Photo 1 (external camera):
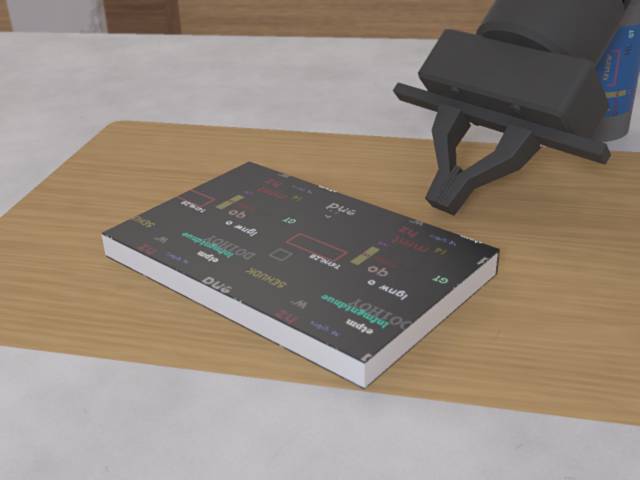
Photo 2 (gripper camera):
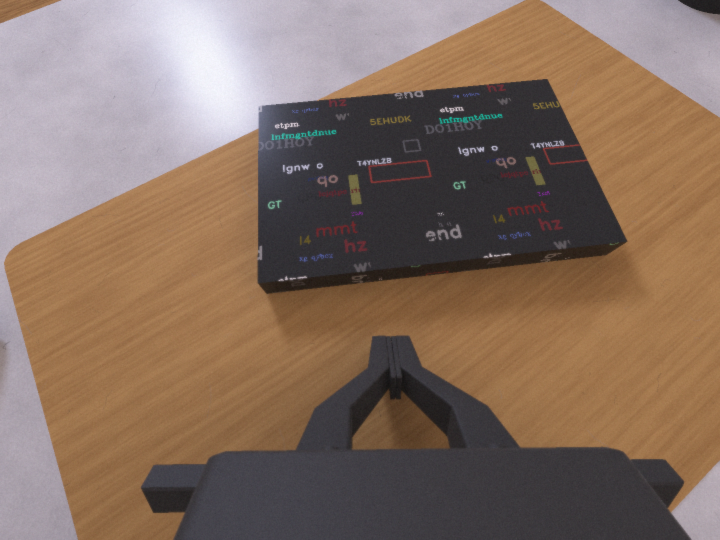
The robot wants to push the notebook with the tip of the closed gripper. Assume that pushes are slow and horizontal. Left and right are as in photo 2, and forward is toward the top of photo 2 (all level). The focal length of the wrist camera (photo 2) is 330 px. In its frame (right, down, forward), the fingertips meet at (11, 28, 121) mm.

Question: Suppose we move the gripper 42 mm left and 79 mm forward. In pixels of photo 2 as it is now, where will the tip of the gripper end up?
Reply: (293, 173)

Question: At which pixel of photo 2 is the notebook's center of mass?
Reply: (421, 175)

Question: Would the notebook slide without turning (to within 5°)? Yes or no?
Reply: No

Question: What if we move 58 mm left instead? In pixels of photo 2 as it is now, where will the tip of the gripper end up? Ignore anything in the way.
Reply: (233, 346)
